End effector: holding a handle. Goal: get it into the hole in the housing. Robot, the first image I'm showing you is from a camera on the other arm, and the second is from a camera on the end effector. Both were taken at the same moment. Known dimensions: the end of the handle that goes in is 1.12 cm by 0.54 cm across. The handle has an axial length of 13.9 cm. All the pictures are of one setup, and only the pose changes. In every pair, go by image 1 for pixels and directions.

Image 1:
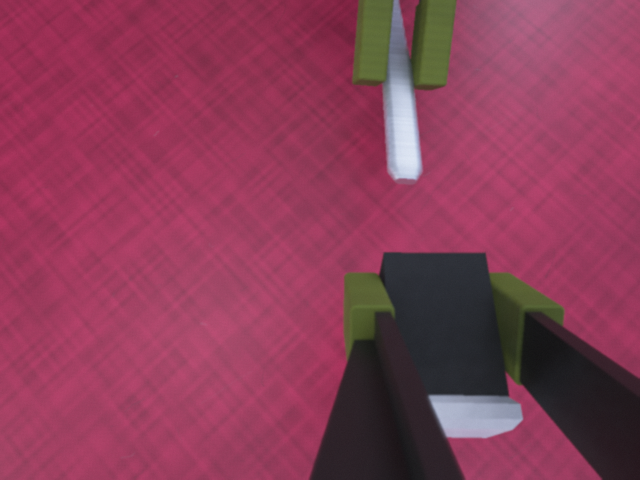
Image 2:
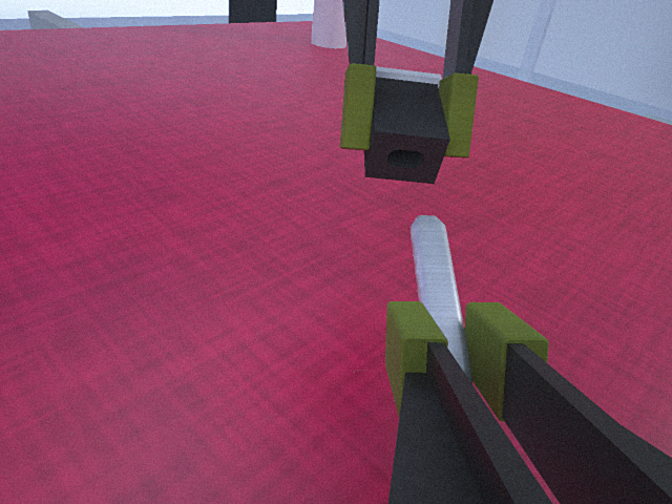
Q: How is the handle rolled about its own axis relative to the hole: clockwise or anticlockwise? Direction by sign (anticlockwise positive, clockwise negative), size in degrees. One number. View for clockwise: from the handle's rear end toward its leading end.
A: 6
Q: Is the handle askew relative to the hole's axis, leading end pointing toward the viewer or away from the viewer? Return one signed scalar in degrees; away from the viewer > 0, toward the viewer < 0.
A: 0
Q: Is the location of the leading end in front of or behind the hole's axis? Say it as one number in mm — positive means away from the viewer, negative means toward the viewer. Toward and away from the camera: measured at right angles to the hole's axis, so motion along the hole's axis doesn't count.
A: -1.0
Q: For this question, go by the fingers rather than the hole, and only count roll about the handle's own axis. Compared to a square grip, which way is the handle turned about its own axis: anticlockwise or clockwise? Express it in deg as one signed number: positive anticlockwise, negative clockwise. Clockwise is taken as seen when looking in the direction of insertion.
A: 0

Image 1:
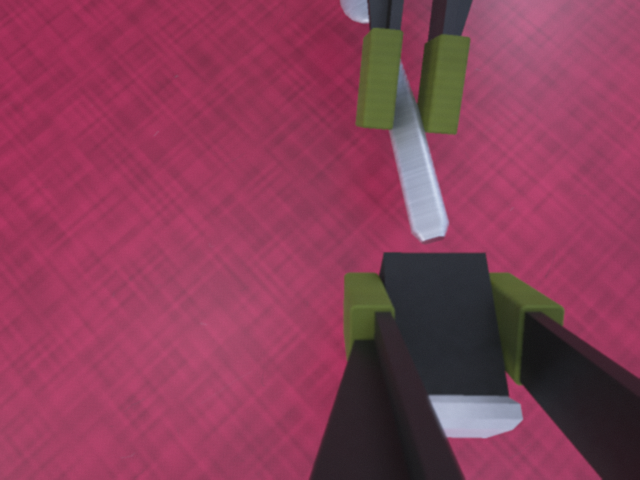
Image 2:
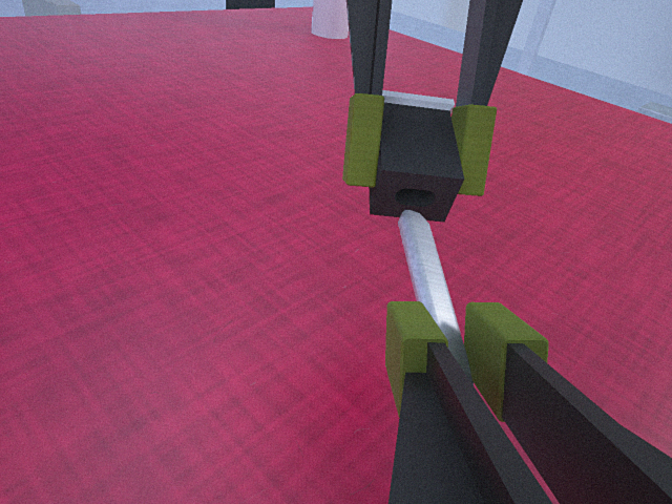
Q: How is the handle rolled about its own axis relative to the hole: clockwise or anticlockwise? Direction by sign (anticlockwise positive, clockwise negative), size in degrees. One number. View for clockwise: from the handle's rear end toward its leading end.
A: -23
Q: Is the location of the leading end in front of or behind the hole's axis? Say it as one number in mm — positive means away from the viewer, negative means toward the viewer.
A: -0.3
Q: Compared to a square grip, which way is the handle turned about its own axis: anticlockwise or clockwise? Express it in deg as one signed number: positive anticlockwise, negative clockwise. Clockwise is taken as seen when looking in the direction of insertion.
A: -30

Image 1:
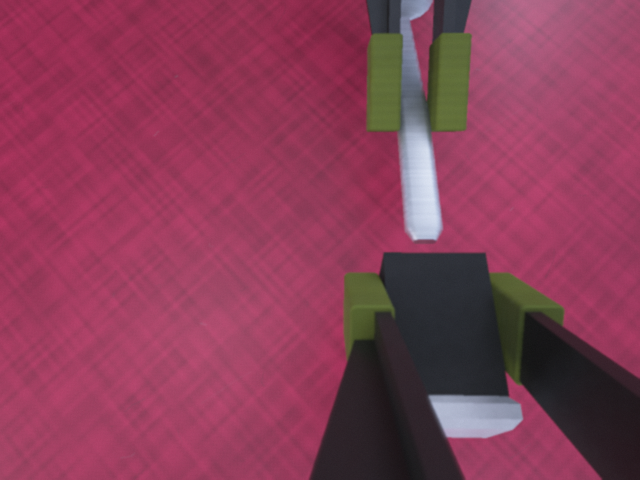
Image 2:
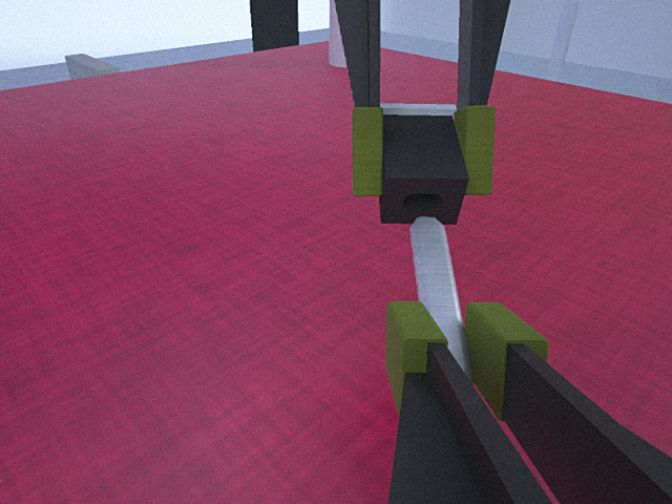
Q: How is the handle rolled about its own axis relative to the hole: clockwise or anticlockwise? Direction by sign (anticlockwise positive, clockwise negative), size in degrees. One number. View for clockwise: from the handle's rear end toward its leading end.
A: 0
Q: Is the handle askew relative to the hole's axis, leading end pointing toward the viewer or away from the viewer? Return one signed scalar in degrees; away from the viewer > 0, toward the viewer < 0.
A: 0
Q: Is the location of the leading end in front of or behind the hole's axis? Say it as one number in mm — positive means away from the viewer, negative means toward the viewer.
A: 0.0
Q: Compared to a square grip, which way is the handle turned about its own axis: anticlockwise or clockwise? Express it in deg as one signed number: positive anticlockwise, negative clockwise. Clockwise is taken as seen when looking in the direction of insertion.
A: 0

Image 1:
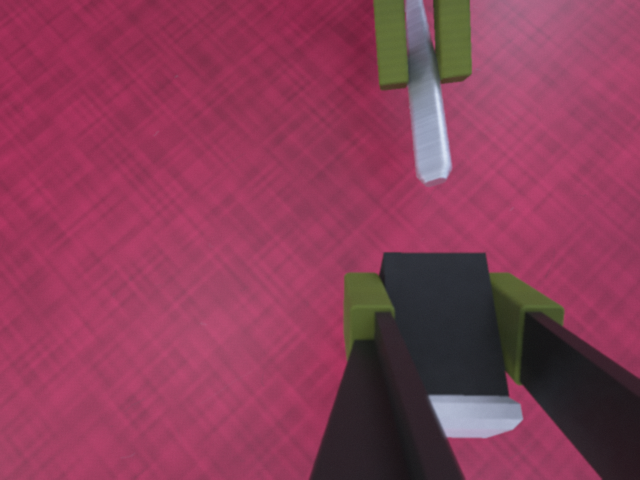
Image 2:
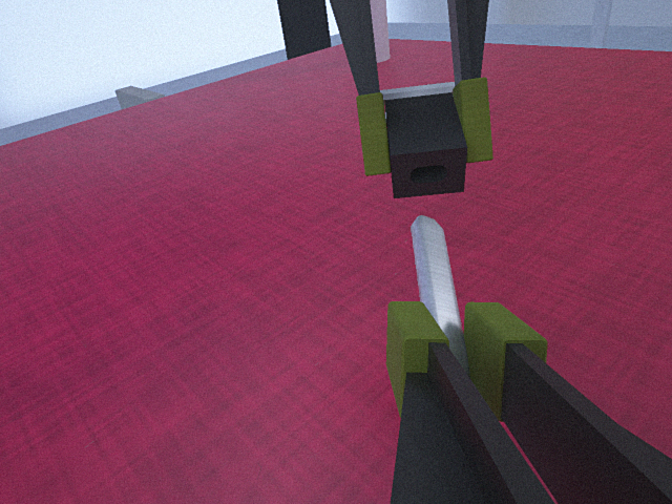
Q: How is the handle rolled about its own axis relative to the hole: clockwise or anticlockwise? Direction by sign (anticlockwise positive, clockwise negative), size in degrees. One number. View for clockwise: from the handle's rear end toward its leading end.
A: -32
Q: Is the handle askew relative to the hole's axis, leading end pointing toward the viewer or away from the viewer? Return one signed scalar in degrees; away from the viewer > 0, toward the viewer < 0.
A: 0
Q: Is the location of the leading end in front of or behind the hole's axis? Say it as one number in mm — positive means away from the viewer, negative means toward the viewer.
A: -2.7
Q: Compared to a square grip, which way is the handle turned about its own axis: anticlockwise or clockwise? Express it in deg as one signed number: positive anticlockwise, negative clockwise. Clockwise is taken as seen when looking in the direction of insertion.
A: -23
